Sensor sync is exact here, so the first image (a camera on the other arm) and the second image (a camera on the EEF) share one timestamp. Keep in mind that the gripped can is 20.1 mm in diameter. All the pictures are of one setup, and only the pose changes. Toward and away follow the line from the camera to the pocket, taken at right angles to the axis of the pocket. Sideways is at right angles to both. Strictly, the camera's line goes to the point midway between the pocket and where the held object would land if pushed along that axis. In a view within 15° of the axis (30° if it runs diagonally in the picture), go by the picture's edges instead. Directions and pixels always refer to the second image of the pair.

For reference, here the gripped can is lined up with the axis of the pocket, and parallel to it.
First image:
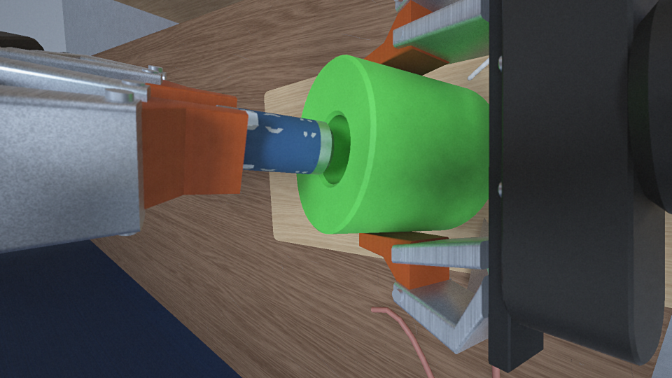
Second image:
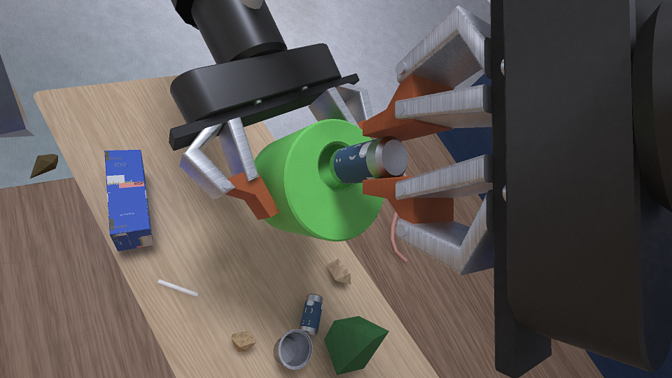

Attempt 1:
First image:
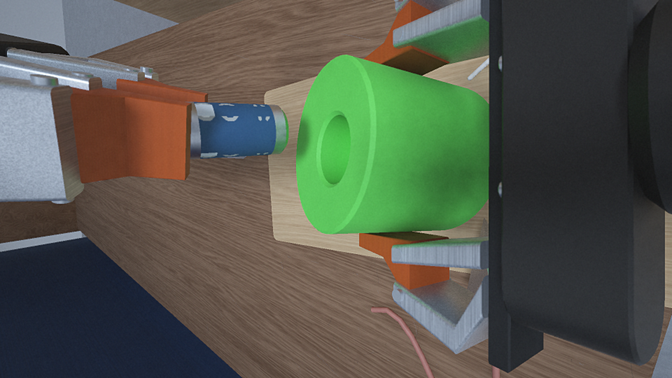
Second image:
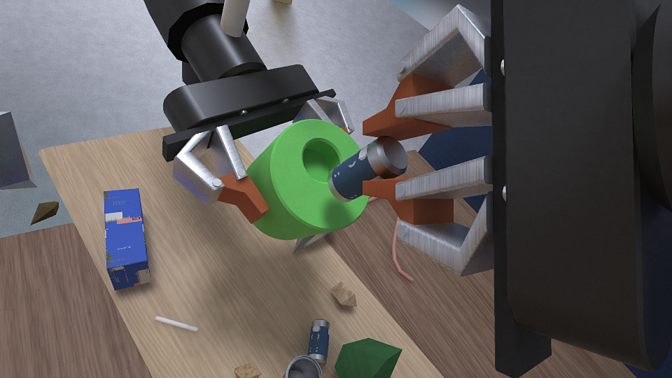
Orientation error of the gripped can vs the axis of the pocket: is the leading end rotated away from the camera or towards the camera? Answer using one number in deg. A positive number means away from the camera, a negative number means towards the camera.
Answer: -9

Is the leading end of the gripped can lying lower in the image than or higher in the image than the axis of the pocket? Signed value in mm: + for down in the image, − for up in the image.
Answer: 17.7
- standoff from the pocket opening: 15.1 mm

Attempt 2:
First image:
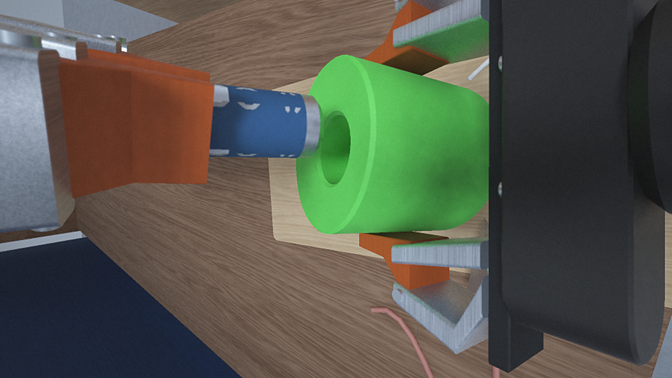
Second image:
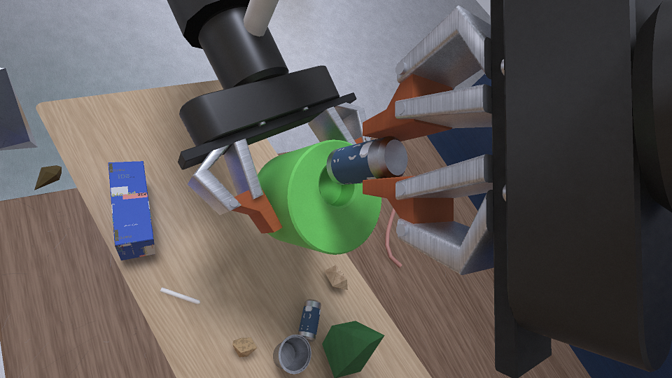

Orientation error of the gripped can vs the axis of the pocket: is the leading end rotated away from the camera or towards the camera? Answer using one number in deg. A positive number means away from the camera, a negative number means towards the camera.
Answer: -4

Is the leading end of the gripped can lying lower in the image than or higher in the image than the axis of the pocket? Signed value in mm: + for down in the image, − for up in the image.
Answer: -10.2
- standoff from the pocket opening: 12.6 mm
